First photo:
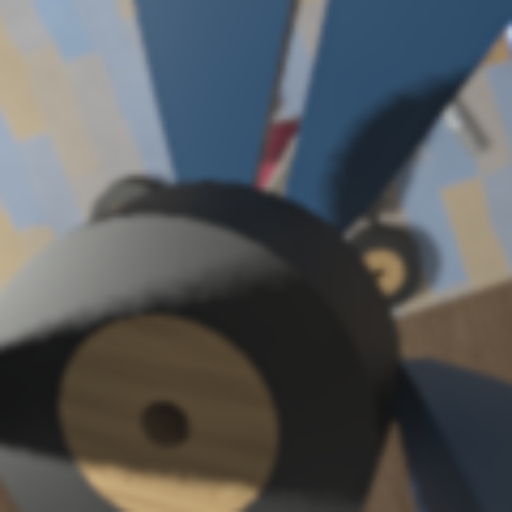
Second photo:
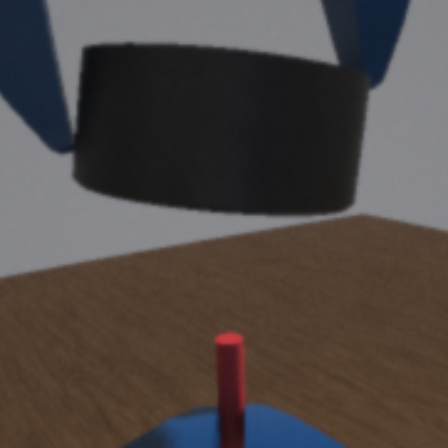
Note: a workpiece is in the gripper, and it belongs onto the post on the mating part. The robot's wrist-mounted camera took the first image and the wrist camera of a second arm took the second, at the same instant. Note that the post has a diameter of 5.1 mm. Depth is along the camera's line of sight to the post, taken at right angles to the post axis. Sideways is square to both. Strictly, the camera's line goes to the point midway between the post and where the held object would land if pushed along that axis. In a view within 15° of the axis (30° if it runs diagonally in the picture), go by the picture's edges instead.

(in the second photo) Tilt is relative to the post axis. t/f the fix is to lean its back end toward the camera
true

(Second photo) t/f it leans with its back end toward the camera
false

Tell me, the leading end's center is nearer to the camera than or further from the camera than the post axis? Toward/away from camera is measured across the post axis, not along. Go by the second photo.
Nearer

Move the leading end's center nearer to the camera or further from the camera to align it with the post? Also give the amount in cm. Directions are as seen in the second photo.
Further, 0.4 cm

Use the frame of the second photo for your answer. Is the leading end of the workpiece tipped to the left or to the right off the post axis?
Left
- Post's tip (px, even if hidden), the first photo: (234, 314)
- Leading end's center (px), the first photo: (220, 359)
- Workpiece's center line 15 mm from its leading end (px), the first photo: (182, 404)
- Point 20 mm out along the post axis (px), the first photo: (212, 359)
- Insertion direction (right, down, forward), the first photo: [0.16, -0.17, 0.97]
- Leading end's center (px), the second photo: (213, 188)
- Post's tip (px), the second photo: (229, 338)
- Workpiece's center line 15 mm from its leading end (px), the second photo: (222, 97)
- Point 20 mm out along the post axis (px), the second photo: (225, 232)
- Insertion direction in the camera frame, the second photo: [0.02, 0.95, 0.32]
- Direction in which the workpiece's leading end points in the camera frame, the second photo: [-0.11, 0.95, 0.28]
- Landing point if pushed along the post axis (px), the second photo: (219, 347)
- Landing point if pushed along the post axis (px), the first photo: (249, 295)

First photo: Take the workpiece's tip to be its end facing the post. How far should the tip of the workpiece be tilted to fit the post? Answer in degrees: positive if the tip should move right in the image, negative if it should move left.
-6.8°

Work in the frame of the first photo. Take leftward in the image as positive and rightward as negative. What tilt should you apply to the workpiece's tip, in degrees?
6.8°
